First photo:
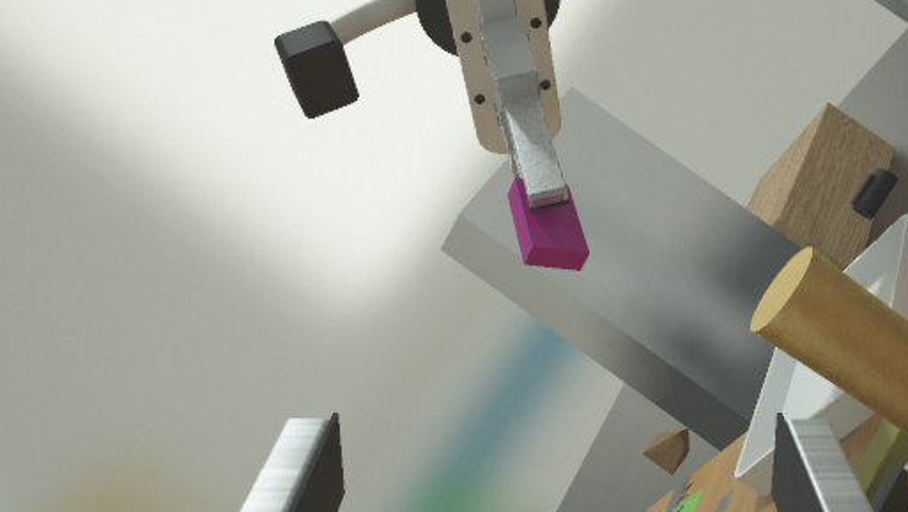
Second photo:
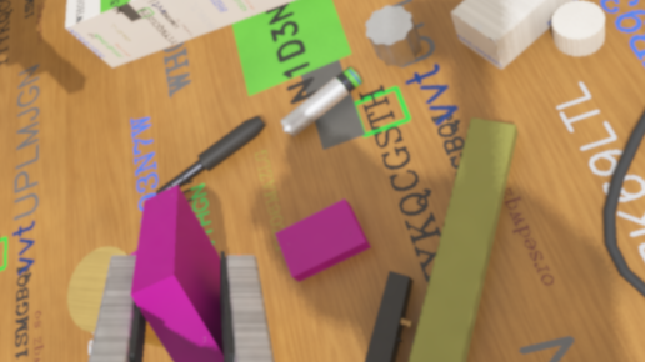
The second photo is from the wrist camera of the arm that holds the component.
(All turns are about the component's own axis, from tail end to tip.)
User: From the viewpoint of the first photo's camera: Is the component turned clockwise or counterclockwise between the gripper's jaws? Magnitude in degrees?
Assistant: clockwise, 28°
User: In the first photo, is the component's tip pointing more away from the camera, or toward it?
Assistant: toward
